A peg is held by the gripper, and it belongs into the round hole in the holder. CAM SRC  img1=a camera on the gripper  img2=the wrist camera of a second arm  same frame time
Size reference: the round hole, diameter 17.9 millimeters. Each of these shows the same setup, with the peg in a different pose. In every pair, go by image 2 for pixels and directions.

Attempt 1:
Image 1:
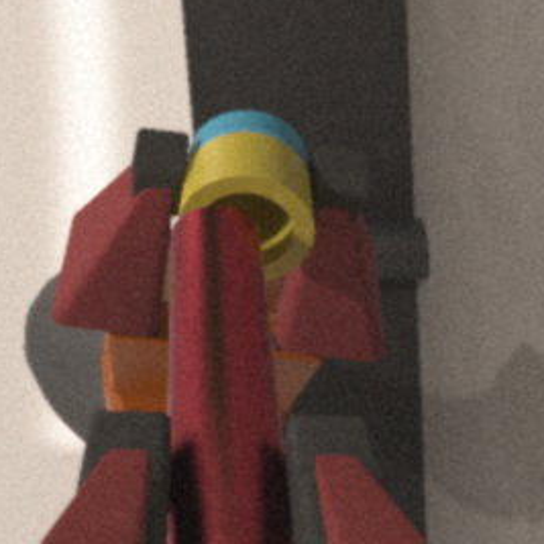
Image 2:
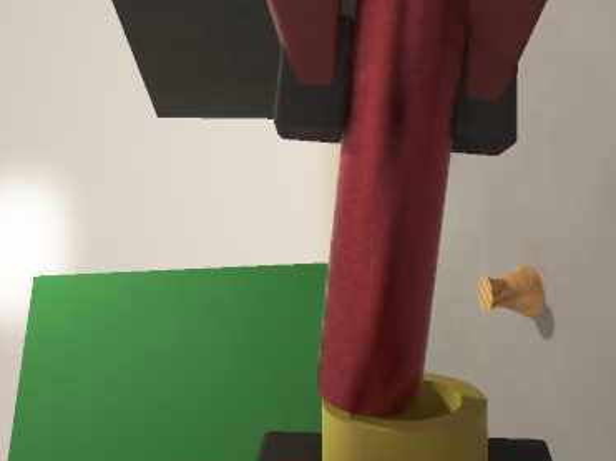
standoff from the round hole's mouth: 2 mm

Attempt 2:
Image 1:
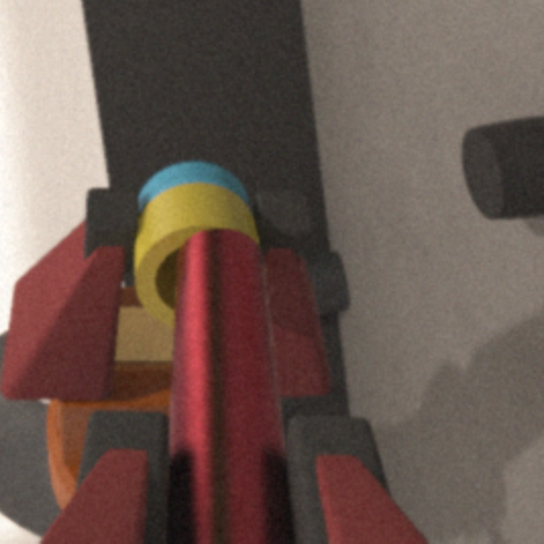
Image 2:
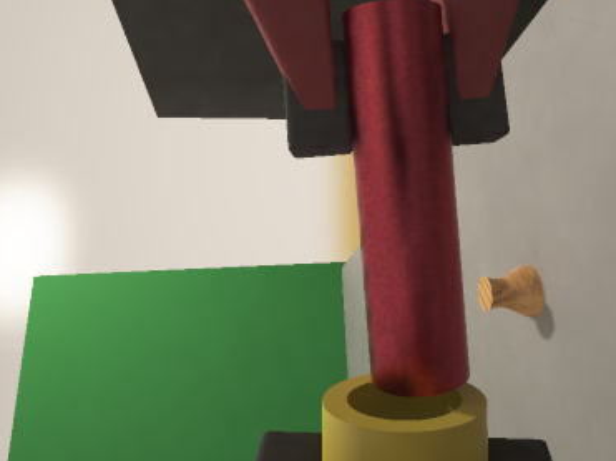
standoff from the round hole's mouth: 2 mm

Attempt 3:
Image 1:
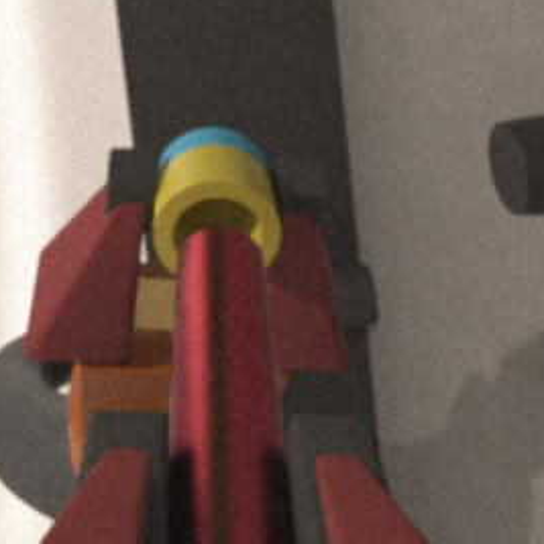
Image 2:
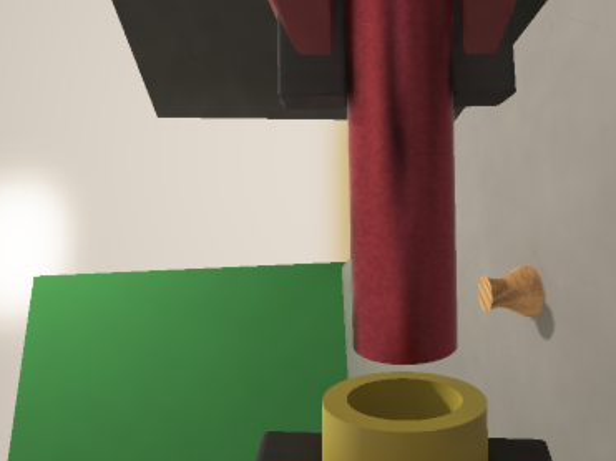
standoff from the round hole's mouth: 8 mm
